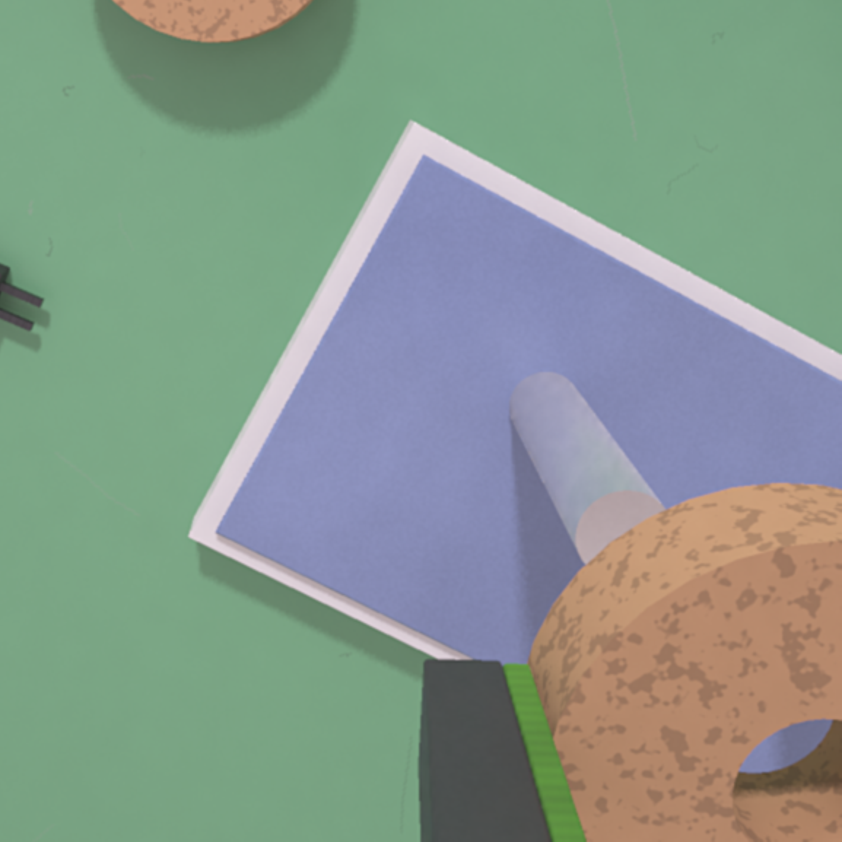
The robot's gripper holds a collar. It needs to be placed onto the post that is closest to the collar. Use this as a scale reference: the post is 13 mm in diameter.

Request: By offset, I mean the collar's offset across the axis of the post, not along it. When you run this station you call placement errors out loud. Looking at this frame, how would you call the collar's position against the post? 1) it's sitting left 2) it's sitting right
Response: 2

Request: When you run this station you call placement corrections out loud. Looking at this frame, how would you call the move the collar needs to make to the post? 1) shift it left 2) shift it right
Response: 1

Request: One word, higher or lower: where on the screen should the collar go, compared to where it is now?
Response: lower

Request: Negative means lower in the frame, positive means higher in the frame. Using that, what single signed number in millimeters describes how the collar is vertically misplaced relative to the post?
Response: +1.3 mm

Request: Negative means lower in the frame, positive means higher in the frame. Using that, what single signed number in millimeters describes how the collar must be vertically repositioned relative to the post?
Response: -1.3 mm
